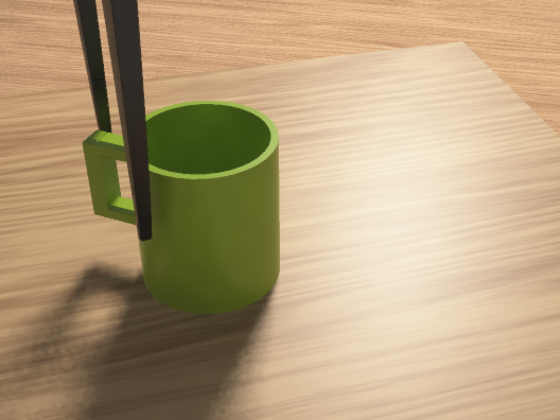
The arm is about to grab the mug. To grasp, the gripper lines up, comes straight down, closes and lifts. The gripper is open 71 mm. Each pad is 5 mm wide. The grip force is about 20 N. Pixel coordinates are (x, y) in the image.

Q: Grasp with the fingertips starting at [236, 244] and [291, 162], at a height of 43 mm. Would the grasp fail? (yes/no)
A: yes
